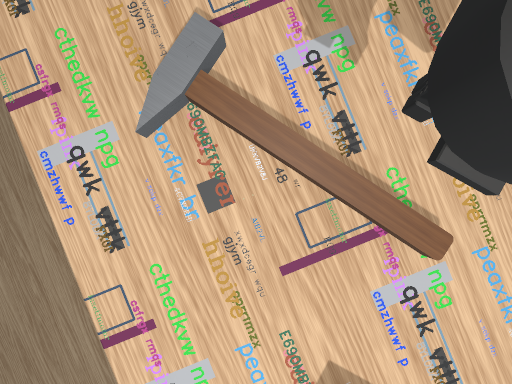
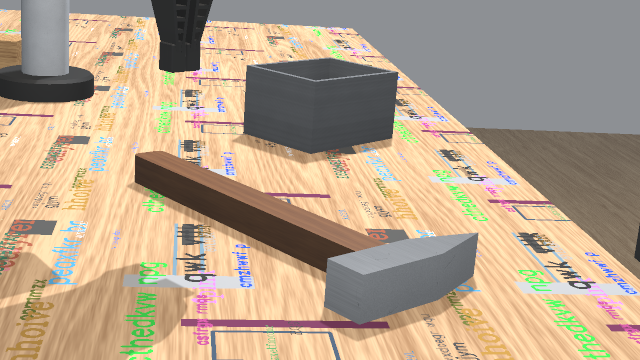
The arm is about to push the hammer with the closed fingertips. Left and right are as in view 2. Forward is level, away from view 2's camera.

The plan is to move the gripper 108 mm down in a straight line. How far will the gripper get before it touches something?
About 97 mm
